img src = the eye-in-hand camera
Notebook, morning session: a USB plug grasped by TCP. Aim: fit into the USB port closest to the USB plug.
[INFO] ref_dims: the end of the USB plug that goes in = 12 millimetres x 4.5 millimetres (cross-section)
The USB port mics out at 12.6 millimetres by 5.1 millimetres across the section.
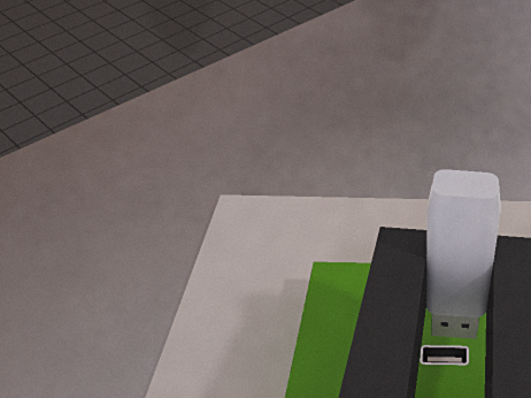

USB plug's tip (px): (454, 330)
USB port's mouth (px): (444, 355)
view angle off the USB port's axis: 30°
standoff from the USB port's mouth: 16.0 mm
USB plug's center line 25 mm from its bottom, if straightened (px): (455, 271)
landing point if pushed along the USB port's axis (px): (453, 361)
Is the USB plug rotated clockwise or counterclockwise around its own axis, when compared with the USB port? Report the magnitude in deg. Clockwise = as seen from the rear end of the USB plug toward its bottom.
3° clockwise
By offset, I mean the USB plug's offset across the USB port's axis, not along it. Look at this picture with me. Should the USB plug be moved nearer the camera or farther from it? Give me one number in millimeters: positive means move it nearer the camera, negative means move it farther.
-2.0 mm
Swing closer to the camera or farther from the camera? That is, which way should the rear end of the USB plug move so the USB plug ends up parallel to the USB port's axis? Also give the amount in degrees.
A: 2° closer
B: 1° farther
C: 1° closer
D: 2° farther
A
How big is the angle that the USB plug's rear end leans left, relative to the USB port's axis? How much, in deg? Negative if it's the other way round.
-2
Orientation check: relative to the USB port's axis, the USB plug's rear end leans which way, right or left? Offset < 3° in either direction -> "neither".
neither
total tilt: 3°
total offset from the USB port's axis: 3.3 mm
